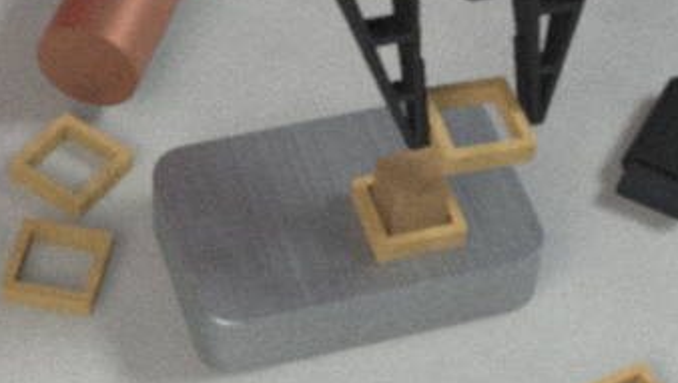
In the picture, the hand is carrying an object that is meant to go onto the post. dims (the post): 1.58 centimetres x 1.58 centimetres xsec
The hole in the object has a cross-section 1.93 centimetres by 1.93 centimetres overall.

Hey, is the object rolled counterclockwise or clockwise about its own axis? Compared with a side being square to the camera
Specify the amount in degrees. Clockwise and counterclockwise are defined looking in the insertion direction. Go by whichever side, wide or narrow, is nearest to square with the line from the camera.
counterclockwise, 29 degrees

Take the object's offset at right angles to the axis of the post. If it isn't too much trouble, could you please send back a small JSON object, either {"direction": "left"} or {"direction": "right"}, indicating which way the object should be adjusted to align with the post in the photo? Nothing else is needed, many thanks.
{"direction": "left"}

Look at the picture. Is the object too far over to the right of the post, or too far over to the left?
right

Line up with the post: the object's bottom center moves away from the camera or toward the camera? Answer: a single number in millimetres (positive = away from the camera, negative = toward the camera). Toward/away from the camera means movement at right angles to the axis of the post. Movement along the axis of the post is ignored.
2.8

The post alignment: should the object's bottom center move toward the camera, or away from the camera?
away

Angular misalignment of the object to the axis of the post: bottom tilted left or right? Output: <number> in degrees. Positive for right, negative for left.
-3

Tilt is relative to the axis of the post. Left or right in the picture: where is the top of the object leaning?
Right

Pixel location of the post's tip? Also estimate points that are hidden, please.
(413, 173)

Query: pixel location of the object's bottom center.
(472, 133)

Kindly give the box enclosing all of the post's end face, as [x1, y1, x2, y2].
[376, 146, 450, 200]

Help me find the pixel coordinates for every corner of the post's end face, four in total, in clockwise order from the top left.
(376, 157), (431, 146), (450, 189), (394, 200)

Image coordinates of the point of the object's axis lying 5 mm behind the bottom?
(475, 120)

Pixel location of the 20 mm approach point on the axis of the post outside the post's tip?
(418, 124)

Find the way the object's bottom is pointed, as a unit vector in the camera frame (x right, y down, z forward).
[-0.16, 0.67, 0.73]

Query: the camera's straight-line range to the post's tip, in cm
67.0 cm

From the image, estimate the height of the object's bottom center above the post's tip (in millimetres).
22.1 mm

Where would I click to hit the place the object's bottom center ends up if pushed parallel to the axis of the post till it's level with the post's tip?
(464, 188)

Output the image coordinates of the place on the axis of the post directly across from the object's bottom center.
(419, 118)
